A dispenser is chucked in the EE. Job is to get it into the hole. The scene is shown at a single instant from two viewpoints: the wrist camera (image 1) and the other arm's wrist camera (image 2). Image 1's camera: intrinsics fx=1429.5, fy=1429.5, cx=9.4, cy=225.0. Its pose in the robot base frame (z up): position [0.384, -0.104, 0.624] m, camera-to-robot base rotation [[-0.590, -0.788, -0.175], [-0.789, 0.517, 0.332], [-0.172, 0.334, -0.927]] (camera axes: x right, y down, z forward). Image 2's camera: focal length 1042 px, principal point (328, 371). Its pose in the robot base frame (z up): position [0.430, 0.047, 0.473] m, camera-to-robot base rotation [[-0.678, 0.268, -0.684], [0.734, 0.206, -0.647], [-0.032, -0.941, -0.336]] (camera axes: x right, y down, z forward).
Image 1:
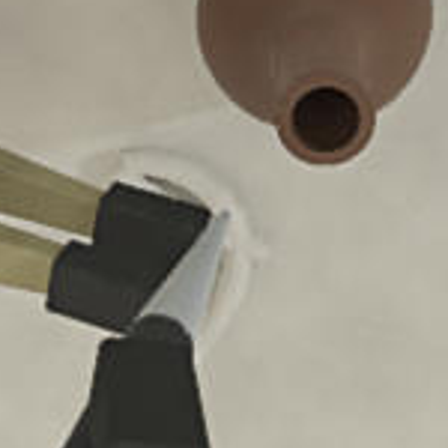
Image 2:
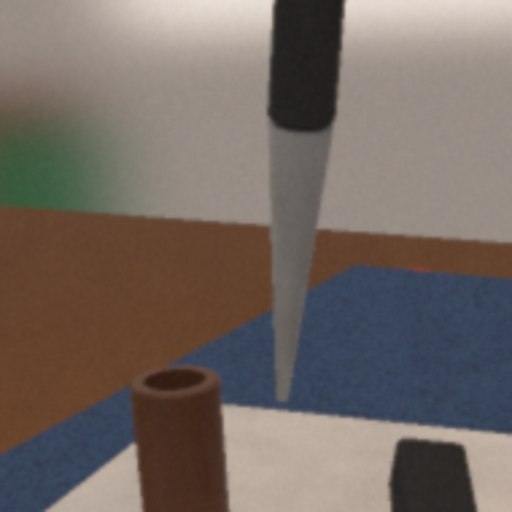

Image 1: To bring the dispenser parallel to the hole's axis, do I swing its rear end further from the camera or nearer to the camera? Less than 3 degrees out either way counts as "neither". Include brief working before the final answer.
Leading end at (225, 215)
30 mm back along its center line: (181, 303)
If it were straight, that would be at (217, 289)
The difference has a component of 15.5 px further from the camera
At about 6.97 px/mm, that's 15.5 / 6.97 = 2.2 mm
Its rear end leans asin(2.2 / 30) = 4° that way, so its leading end points nearer to the camera
Final answer: nearer
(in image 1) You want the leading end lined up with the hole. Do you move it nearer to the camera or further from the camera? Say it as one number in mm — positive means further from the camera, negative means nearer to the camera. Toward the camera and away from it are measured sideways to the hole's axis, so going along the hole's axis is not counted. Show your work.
Image 1: leading end at (225, 215), hole at (325, 119)
Image 2: leading end at (282, 398), hole at (174, 379)
Let g be the gap along the axis, d the offset away from image 1's camera, and s the offset to the right in image 1
s ≈ -14.7 mm
In image 1 it looks 12.3 mm out along the axis: 0.27 g + 0.96 d + 0.12 s = 12.3
In image 2 it looks -4.2 mm out along the axis: 0.94 g + 0.03 d + 0.33 s = -4.2
Solving: g = 0.2 mm, d = 14.6 mm
Final answer: -14.6
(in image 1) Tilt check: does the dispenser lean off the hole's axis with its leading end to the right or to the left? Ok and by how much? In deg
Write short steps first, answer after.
Leading end at (225, 215)
30 mm back along its center line: (181, 303)
If it were straight, that would be at (217, 289)
The difference has a component of 37.3 px to the left
At about 7.58 px/mm, that's 37.3 / 7.58 = 4.9 mm
Its rear end leans asin(4.9 / 30) = 9° that way, so its leading end points to the right
Final answer: 9 degrees right
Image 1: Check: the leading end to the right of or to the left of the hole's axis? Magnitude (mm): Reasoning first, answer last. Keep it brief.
Leading end at (225, 215), hole at (325, 119)
Gap along the axis ≈ 0.3 mm
Pushed straight in, it lands at (225, 214)
Its miss has a component of 100.1 px to the left
Scale that way ≈ 6.82 px/mm
Offset = 100.1 / 6.82 = 14.7 mm
Final answer: 14.7 mm left
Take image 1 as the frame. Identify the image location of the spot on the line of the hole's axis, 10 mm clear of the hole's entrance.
(327, 138)
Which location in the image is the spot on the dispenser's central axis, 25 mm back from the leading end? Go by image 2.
(292, 242)
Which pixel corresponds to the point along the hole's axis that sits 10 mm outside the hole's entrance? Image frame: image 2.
(169, 320)
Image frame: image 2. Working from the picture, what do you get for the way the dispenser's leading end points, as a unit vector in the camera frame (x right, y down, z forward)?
[-0.08, 0.88, 0.47]
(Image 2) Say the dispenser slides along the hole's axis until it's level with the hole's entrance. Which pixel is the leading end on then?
(282, 400)
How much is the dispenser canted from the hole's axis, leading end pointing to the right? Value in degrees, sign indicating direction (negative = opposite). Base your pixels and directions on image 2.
-5
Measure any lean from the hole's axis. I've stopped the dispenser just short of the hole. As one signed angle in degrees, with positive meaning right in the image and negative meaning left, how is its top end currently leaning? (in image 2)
5°
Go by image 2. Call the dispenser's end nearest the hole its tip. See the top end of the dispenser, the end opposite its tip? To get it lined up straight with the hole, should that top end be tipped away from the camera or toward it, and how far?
Away from the camera, 9 degrees.
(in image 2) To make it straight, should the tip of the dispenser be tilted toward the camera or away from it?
The tip should be tilted 9° toward the camera.
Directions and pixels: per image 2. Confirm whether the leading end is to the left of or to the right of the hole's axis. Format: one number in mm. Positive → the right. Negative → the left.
16.4
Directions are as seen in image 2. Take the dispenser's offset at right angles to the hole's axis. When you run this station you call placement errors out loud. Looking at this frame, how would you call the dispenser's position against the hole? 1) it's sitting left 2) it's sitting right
2
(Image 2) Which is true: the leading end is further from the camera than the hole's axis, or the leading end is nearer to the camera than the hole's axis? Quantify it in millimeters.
12.7 mm nearer
